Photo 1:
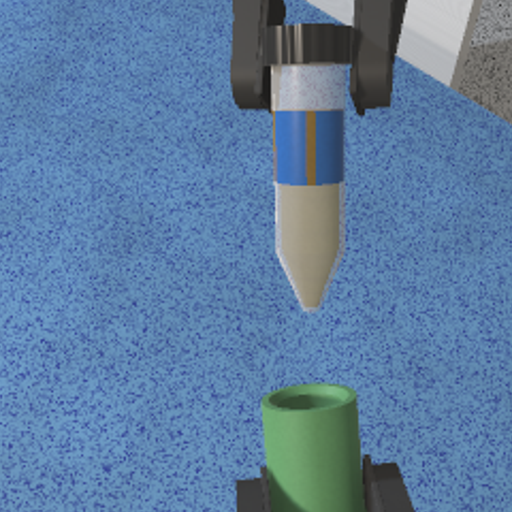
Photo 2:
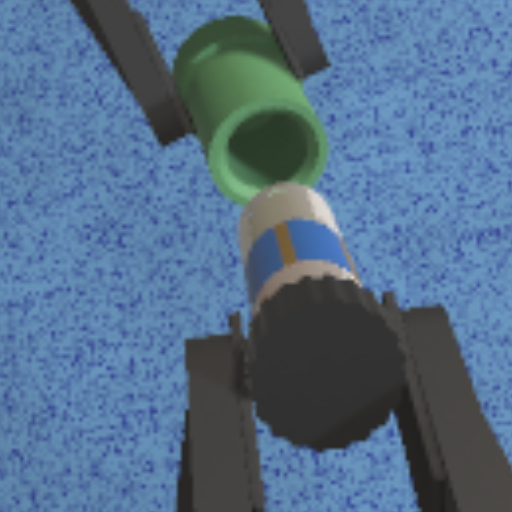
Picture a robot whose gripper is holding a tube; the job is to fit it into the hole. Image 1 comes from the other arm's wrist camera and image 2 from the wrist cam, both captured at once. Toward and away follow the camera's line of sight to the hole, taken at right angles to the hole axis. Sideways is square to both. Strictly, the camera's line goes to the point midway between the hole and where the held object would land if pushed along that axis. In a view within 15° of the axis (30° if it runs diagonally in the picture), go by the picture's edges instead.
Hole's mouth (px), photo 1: (308, 396)
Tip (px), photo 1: (311, 309)
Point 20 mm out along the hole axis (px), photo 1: (301, 293)
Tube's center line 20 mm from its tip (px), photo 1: (309, 203)
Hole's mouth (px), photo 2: (269, 154)
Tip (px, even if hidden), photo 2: (277, 200)
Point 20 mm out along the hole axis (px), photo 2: (299, 220)
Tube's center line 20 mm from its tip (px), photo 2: (294, 256)
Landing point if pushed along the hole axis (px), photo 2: (253, 144)
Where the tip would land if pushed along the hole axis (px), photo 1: (318, 399)
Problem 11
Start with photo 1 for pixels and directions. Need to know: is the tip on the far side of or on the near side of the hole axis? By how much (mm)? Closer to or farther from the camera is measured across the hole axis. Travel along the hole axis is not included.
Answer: 3 mm to the near side
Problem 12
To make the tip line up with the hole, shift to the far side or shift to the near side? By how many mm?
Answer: 3 mm to the far side
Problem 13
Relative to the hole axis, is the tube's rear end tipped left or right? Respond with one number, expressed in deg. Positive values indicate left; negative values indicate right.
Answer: -3
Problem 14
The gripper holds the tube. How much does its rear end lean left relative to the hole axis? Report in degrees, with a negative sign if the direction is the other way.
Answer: -3
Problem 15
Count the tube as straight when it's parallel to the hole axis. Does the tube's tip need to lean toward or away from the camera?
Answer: It needs to lean toward the camera.
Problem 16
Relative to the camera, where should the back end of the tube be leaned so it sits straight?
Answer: Away from the camera
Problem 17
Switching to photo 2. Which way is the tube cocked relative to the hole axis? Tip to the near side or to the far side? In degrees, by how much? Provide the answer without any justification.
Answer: 11° to the far side
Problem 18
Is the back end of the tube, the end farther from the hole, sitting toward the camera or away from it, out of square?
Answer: Toward the camera
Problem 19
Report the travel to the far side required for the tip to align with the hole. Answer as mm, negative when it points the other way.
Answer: +3
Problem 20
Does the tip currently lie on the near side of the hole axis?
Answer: Yes
